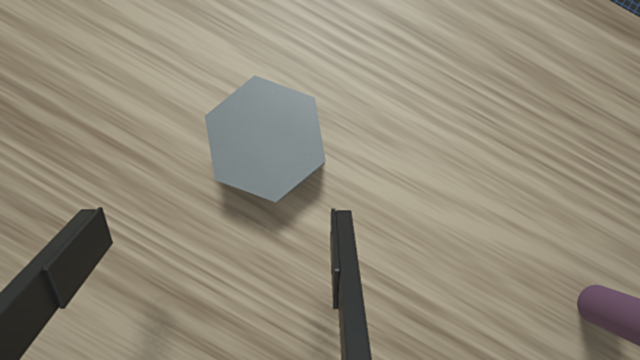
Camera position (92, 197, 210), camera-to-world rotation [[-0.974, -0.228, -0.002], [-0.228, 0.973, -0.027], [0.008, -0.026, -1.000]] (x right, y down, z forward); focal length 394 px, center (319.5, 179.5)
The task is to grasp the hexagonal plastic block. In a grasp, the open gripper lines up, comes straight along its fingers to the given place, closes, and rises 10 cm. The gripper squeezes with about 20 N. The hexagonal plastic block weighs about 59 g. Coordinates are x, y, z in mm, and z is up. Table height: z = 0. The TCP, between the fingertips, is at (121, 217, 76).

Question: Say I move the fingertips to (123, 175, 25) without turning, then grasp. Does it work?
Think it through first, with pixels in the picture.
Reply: Open fingertips: (183, 127) and (342, 128)
Their height above the table: 25 mm
Way in: clear.
The fingers overlap it by 7 mm from their tips.
Width at the pads: 54 mm
Once gripped, the pads press on it about 15° from head-on.
Weight: about 59 g
Center of mass: (268, 142)
The pads can hold that.
Answer: Yes
